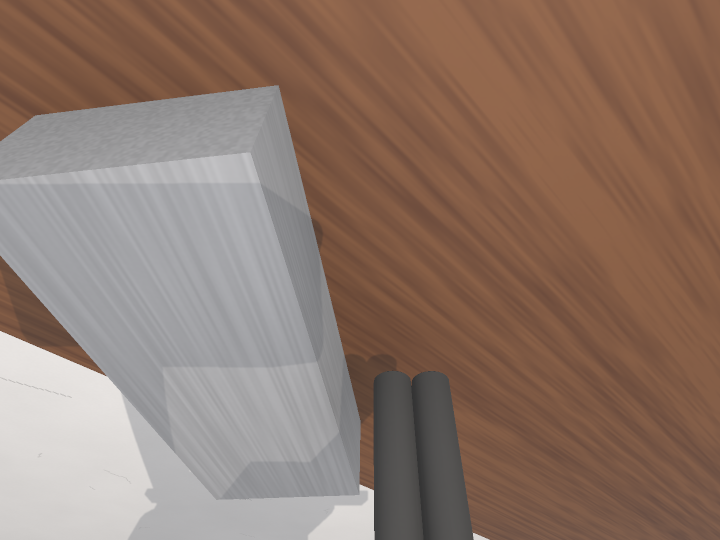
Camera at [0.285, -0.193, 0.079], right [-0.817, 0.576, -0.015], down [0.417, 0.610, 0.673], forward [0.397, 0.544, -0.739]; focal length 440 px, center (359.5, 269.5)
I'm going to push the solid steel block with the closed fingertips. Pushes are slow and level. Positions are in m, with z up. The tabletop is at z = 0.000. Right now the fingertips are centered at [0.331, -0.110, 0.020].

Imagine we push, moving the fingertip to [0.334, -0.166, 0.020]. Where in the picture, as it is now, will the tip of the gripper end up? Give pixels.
[228, 256]

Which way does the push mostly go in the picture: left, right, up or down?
left

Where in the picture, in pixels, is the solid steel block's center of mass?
[238, 353]

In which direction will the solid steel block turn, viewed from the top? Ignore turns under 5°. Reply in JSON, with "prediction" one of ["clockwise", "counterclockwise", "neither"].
{"prediction": "counterclockwise"}

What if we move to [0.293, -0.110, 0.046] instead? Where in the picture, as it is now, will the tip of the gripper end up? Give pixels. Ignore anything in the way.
[611, 463]

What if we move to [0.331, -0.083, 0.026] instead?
[462, 462]

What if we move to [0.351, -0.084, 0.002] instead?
[391, 402]
